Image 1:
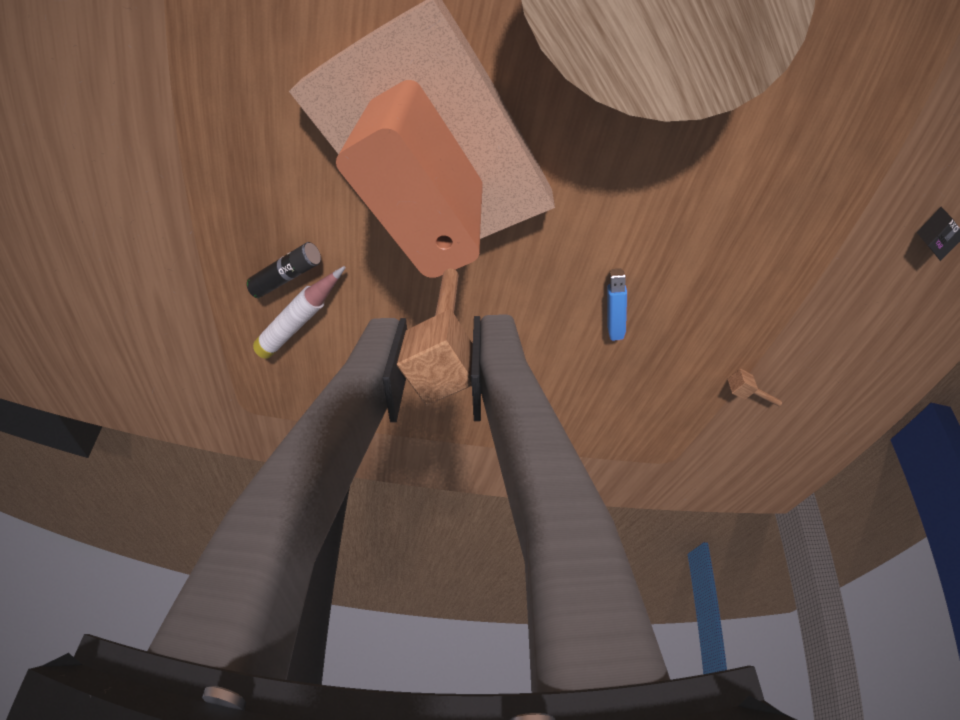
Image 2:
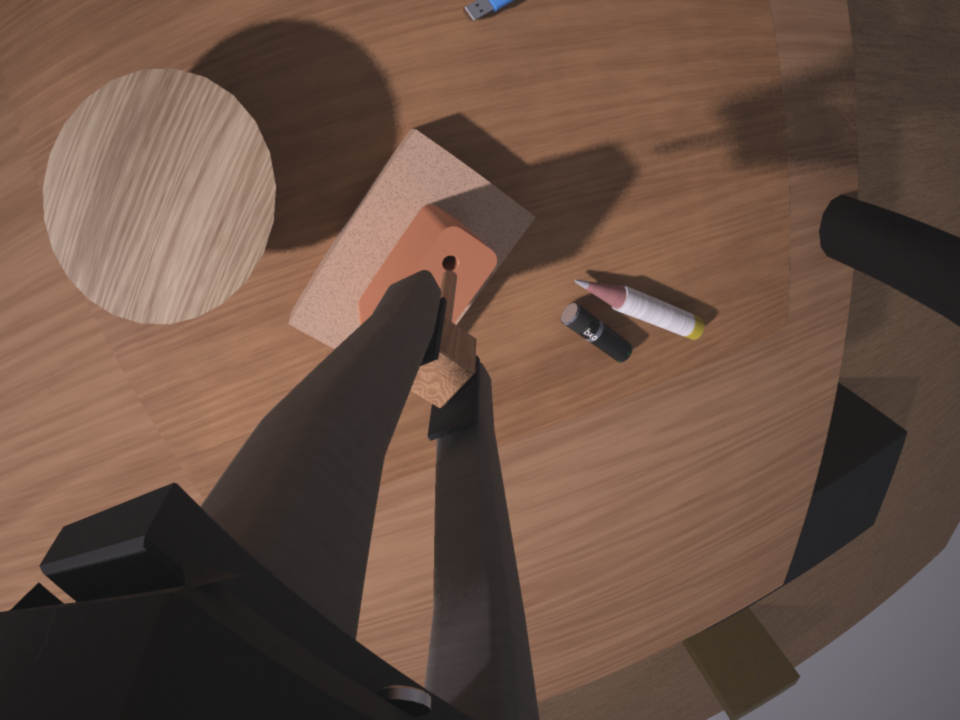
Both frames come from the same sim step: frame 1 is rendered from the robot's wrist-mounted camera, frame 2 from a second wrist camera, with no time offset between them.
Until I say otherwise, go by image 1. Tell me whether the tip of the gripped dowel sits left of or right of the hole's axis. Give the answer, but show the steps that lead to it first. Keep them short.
Tip at (450, 275), hole at (444, 242)
Gap along the axis ≈ 24.5 mm
Pushed straight in, it lands at (455, 234)
Its miss has a component of 9.9 px right
Scale that way ≈ 2.69 px/mm
Offset = 9.9 / 2.69 = 3.7 mm
Final answer: right
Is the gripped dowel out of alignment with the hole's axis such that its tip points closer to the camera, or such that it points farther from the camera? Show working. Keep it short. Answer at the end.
Tip at (450, 275)
50 mm back along its center line: (438, 355)
If it were straight, that would be at (438, 395)
The difference has a component of 34.0 px closer to the camera
At about 2.47 px/mm, that's 34.0 / 2.47 = 13.8 mm
Its tail end leans asin(13.8 / 50) = 16° that way, so its tip points farther from the camera
Final answer: farther
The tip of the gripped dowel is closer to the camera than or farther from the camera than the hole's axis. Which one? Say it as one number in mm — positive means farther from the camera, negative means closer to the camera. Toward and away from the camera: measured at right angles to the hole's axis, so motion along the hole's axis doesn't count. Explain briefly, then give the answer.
Image 1: tip at (450, 275), hole at (444, 242)
Image 2: tip at (449, 277), hole at (450, 263)
Let g be the gap along the axis, d the offset away from image 1's camera, and s the offset to the right in image 1
s ≈ 3.7 mm
In image 1 it looks 10.7 mm out along the axis: 0.59 g + 0.81 d - 0.01 s = 10.7
In image 2 it looks -3.1 mm across the axis (right is positive): 0.95 d + 0.3 s = -3.1
Solving: g = 24.3 mm, d = -4.4 mm
Final answer: -4.4
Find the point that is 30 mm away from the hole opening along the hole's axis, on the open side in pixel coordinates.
(437, 295)
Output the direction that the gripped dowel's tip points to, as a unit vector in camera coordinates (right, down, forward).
[0.01, -0.54, 0.84]
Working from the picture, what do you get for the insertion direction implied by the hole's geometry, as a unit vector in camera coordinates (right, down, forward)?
[0.03, -0.75, 0.66]
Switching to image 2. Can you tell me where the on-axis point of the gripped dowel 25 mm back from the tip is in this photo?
(444, 311)
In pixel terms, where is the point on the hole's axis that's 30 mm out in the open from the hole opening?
(468, 287)
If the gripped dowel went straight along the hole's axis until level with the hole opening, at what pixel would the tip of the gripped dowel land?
(436, 258)
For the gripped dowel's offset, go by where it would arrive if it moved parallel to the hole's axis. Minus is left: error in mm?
-5.3 mm
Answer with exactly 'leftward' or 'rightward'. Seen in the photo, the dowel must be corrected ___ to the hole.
rightward
